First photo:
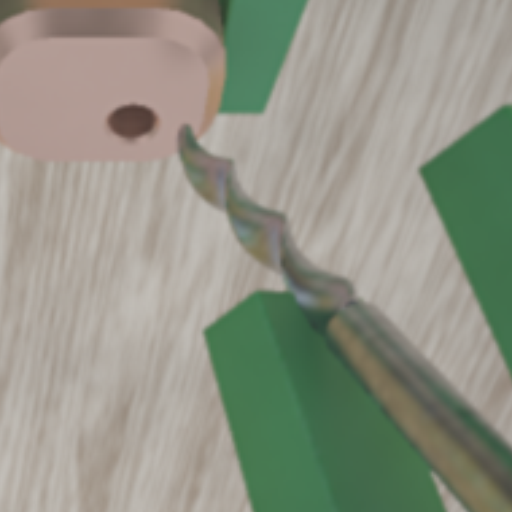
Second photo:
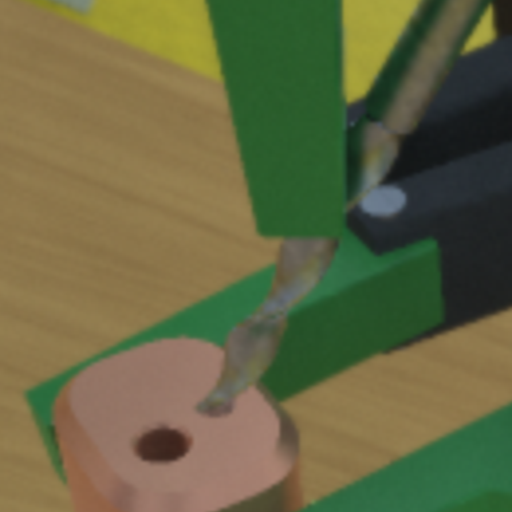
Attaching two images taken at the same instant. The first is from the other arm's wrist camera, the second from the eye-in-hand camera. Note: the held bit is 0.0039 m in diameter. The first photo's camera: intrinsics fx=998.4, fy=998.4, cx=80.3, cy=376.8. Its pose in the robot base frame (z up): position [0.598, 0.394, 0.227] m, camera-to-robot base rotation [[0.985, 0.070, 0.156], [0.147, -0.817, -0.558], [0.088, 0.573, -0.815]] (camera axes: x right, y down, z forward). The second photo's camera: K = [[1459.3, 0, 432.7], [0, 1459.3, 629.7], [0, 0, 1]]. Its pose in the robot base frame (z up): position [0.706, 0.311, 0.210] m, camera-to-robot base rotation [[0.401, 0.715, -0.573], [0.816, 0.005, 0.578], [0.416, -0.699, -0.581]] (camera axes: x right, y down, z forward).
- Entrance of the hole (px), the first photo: (132, 124)
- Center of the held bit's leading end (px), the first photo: (185, 144)
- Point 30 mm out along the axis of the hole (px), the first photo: (149, 417)
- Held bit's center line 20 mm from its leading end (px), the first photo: (286, 255)
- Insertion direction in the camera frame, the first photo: [-0.02, -0.86, 0.50]
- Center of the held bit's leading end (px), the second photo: (214, 408)
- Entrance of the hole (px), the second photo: (162, 442)
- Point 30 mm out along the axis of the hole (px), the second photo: (112, 117)
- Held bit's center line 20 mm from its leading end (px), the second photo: (324, 222)
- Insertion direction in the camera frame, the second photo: [-0.03, 0.64, 0.77]
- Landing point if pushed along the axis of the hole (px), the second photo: (219, 457)
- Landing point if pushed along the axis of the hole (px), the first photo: (181, 97)

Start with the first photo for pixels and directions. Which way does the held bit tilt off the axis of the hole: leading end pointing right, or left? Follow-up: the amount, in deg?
17 deg left

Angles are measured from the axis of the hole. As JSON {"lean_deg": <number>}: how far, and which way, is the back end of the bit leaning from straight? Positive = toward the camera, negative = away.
{"lean_deg": 22}

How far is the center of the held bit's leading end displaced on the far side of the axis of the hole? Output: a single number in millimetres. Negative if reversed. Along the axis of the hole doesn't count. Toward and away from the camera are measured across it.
-2.7

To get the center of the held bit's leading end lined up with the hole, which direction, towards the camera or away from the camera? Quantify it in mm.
2.7 mm away
